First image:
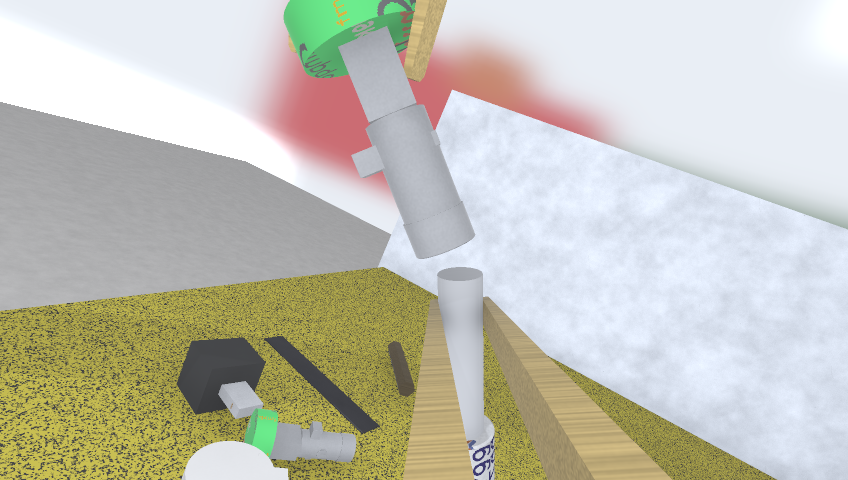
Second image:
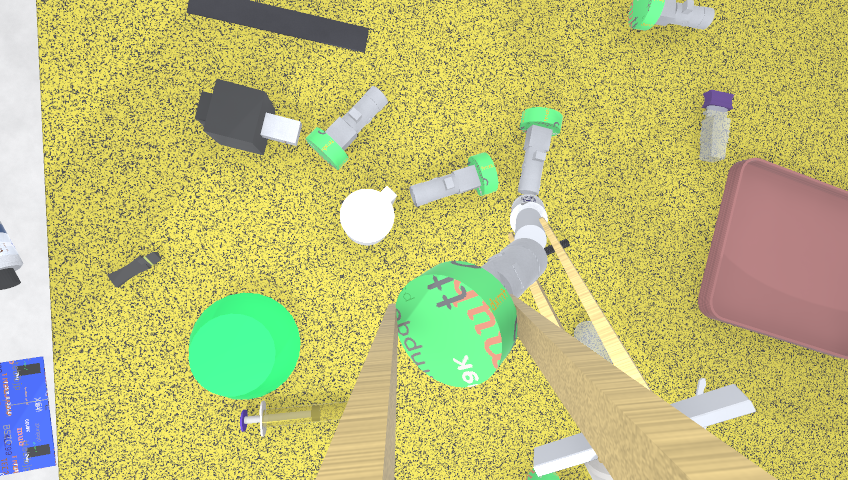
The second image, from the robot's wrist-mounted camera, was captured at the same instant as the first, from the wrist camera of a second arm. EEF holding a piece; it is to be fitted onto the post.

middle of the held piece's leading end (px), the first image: [445, 246]
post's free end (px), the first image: [459, 273]
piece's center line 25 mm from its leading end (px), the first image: [413, 165]
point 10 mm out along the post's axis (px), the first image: [459, 242]
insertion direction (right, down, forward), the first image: [0.04, 0.97, 0.25]
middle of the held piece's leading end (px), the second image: [526, 258]
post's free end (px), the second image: [530, 240]
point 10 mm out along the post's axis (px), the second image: [530, 245]
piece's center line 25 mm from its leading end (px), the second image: [504, 278]
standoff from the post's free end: 10 mm
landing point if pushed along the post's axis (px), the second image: [526, 253]
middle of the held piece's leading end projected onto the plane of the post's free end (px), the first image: [446, 278]

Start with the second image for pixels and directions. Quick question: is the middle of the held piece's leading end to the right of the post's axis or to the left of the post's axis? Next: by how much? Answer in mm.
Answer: left, 2 mm

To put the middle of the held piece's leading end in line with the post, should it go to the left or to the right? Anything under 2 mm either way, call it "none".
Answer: none

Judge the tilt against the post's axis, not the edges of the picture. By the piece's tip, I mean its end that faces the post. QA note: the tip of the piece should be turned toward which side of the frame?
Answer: Left

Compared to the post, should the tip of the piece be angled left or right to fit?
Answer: Left.

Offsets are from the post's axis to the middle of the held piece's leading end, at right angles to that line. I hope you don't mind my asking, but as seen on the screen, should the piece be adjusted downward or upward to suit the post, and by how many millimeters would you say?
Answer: Upward, 6 mm

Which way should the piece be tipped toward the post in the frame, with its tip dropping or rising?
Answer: dropping

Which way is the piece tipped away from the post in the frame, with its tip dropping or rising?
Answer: rising
